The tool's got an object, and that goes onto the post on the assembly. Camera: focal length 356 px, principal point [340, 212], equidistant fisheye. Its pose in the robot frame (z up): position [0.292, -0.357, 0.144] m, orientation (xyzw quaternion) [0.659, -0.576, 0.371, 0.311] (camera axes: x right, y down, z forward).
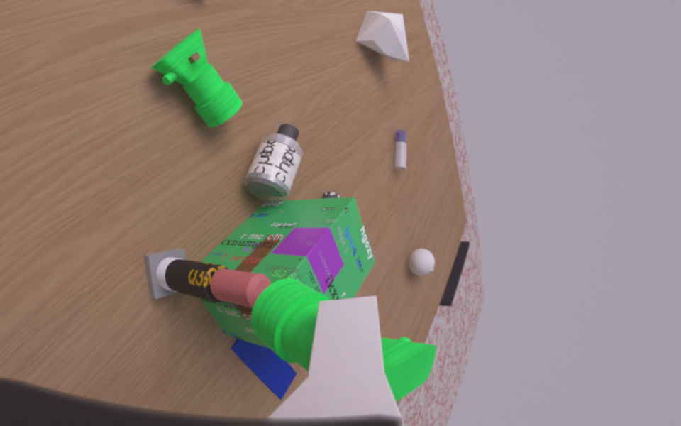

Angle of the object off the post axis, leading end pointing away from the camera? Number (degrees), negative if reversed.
10
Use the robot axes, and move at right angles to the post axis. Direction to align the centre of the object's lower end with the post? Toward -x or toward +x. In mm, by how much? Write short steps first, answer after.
Move toward the bottom of the picture ≈ -5.2 mm, along [-0.99, 0.17, 0.00]
Move further from the camera ≈ 5.4 mm, along [-0.17, -0.99, 0.00]
x: -5.2 × -0.99 + 5.4 × -0.17 = 4.2 mm
Answer: +x, 4.2 mm
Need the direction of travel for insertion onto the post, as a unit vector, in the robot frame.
[0.00, 0.00, -1.00]
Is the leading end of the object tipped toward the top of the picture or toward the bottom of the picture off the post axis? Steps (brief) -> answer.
Leading end at [281, 311]
30 mm back along its center line: [347, 357]
If it were straight, that would be at [368, 326]
The difference has a component of 32.8 px toward the bottom of the picture
At about 3.81 px/mm, that's 32.8 / 3.81 = 8.6 mm
Its back end leans asin(8.6 / 30) = 17° that way, so its leading end points toward the top of the picture
Answer: up
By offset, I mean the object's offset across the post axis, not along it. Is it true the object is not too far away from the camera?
Yes
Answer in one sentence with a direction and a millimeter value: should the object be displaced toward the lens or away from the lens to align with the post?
It should be displaced 5.4 mm away from the lens.
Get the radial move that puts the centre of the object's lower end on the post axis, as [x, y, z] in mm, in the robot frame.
[4.2, -6.2, 0.0]
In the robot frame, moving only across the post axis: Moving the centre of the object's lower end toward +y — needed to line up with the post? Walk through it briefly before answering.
Move toward the bottom of the picture ≈ -5.2 mm, along [-0.99, 0.17, 0.00]
Move further from the camera ≈ 5.4 mm, along [-0.17, -0.99, 0.00]
y: -5.2 × 0.17 + 5.4 × -0.99 = -6.2 mm
Answer: no
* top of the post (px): [263, 292]
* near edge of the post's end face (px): [255, 290]
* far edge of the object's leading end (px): [306, 316]
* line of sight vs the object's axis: 43°
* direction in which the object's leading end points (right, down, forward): [-0.67, -0.20, 0.72]
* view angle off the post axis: 46°
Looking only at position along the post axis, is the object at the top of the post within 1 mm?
no
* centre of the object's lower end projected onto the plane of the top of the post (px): [250, 304]
